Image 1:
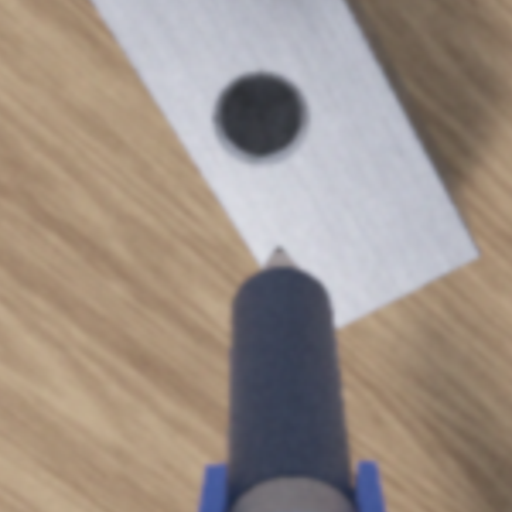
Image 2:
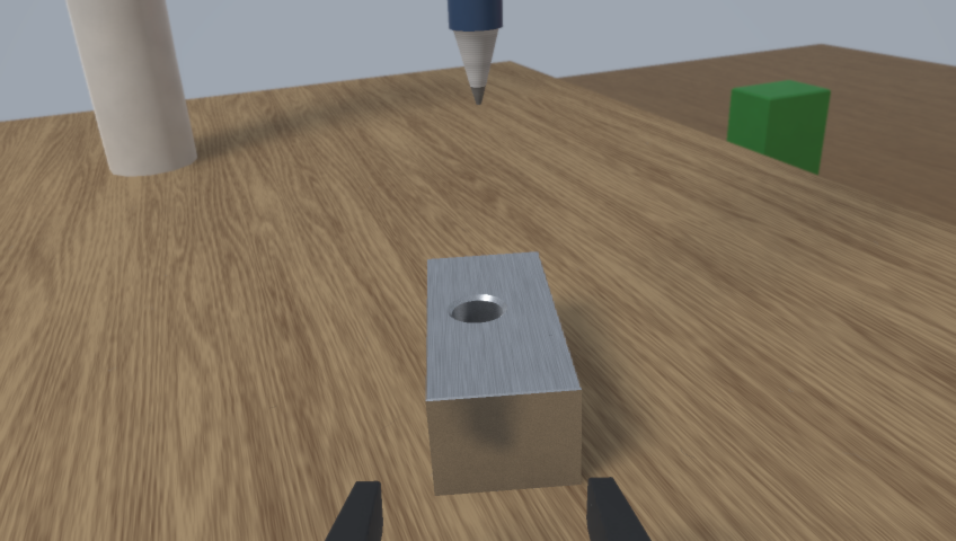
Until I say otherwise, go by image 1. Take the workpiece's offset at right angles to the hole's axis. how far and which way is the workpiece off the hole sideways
4 mm right

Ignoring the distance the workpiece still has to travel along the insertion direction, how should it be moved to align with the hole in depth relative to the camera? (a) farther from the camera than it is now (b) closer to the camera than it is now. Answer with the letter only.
a
